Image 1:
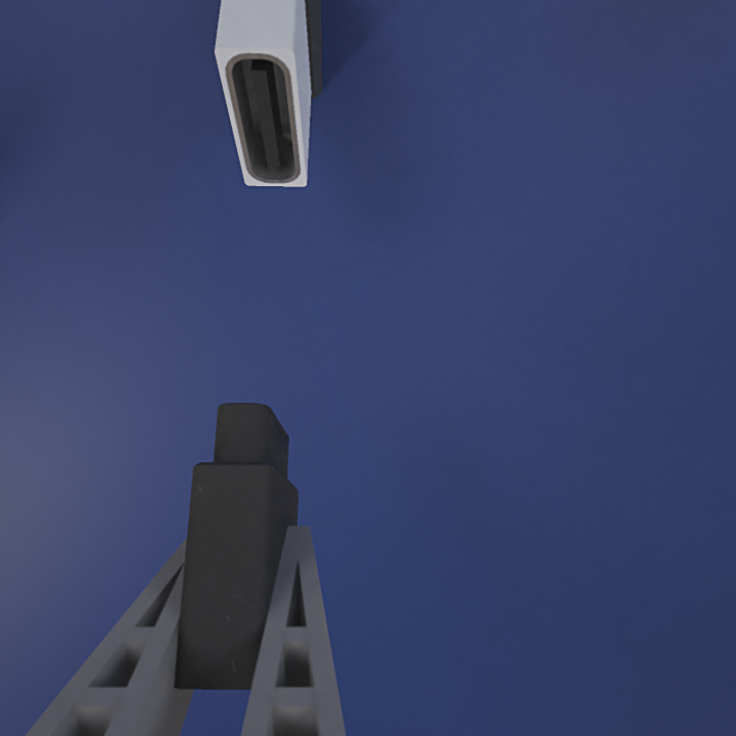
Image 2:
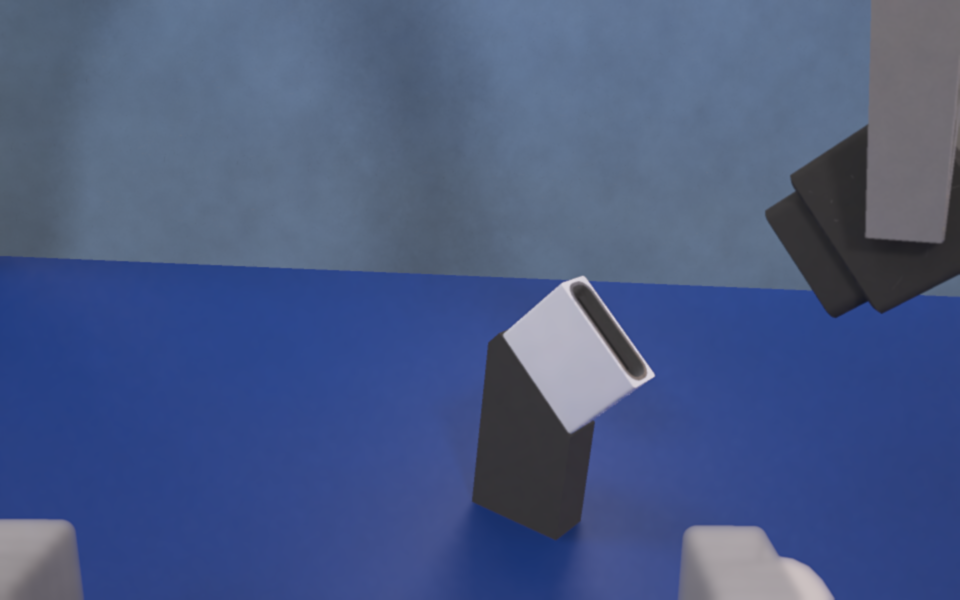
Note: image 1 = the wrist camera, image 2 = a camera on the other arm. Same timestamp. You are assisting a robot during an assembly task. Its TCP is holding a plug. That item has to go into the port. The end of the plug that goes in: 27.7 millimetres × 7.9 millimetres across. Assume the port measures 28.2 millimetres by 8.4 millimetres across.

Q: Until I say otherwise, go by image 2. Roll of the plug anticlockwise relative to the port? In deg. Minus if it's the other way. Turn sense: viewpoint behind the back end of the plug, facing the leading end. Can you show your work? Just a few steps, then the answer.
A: Across its leading end, its midline runs from [766, 209] to [836, 317]
Matched to the port, that would run from [767, 209] to [836, 317]
So it's rolled about 2° anticlockwise
So: 2
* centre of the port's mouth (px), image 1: [266, 126]
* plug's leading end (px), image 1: [257, 422]
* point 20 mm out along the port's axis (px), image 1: [258, 221]
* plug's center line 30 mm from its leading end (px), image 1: [245, 618]
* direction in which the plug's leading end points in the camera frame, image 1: [0.01, -0.95, 0.30]
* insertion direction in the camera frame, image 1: [0.00, -0.92, 0.39]
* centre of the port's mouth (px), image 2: [608, 329]
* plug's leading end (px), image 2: [801, 263]
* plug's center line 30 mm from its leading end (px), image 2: [932, 187]
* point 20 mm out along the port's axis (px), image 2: [664, 285]
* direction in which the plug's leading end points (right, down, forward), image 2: [-0.65, 0.48, 0.59]
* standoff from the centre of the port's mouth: 49.5 mm
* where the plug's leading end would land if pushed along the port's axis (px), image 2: [641, 377]
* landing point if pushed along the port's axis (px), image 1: [274, 181]
